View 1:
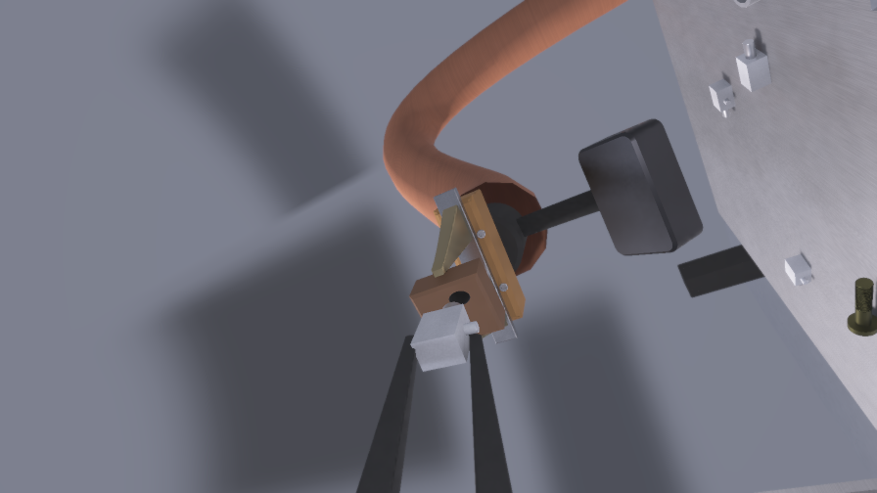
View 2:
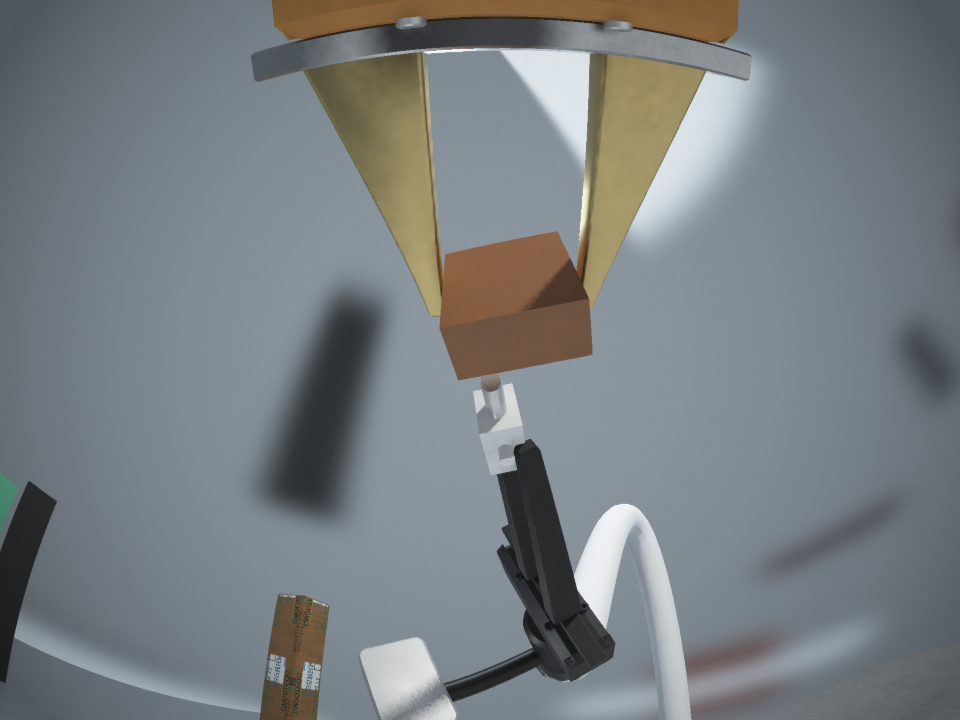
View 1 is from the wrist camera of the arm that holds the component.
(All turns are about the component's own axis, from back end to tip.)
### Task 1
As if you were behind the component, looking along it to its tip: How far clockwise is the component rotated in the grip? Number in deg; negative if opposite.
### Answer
-18
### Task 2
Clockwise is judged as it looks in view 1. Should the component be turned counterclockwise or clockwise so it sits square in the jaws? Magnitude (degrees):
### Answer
clockwise, 18°
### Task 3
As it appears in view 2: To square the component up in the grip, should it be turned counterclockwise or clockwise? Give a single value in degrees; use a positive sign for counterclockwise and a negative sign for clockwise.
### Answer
18
